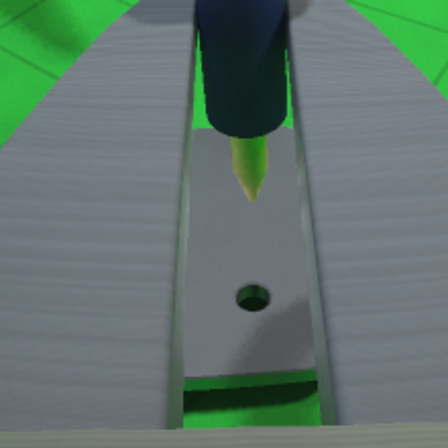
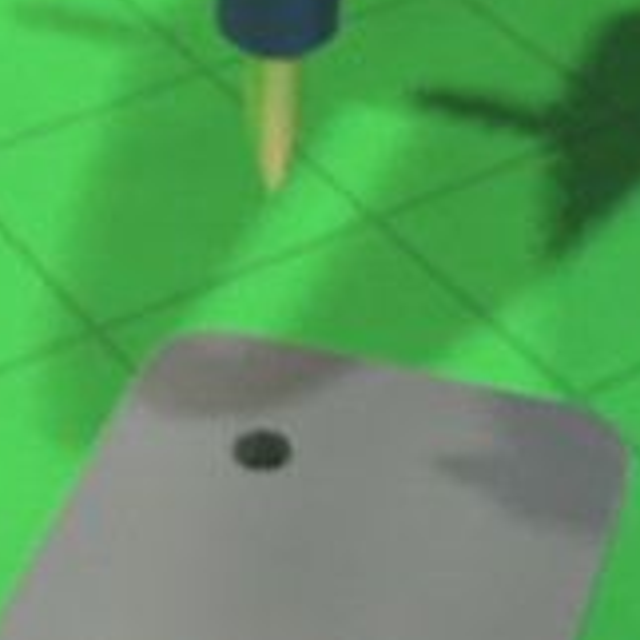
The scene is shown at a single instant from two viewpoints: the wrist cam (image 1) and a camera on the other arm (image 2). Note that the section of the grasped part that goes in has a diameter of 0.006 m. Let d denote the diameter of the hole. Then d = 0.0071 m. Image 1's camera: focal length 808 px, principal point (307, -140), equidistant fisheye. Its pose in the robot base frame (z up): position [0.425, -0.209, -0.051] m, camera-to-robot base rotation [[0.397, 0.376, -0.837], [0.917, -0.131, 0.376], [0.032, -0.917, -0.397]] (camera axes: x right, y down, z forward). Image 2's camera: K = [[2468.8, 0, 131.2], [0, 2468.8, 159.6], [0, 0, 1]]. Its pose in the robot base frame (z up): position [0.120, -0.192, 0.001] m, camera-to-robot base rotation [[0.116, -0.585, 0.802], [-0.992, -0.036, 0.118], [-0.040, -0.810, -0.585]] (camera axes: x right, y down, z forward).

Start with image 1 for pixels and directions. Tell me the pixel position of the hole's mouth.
(253, 296)

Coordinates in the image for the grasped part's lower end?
(252, 201)

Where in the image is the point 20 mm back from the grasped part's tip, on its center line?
(247, 118)

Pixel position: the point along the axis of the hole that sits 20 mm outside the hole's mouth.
(251, 236)

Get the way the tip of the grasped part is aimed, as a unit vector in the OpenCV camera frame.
[0.00, 0.91, 0.41]

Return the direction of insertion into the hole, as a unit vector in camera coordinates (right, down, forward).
[-0.03, 0.92, 0.40]

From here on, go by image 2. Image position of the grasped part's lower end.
(271, 190)

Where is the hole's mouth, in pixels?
(262, 447)

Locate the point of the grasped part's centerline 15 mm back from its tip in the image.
(275, 75)

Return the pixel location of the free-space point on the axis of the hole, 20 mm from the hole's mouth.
(261, 312)

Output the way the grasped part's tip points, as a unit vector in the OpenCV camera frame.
[0.01, 0.81, 0.59]

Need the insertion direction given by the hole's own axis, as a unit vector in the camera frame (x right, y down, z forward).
[0.04, 0.81, 0.59]

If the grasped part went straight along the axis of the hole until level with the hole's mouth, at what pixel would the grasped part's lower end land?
(273, 427)

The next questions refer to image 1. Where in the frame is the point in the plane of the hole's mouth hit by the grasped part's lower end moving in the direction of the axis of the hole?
(254, 310)

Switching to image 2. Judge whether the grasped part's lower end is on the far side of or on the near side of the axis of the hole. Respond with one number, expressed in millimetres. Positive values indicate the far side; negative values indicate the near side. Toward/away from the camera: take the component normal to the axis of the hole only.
3.4

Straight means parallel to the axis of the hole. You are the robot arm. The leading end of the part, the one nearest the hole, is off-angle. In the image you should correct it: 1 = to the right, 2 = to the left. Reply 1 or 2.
1

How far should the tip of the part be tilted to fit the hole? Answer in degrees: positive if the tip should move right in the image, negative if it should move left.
+2.0°

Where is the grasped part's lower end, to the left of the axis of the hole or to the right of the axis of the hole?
right

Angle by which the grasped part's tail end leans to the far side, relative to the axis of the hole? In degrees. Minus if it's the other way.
-0.3

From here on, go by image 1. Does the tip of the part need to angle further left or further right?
Further left

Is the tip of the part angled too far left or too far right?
Too far right
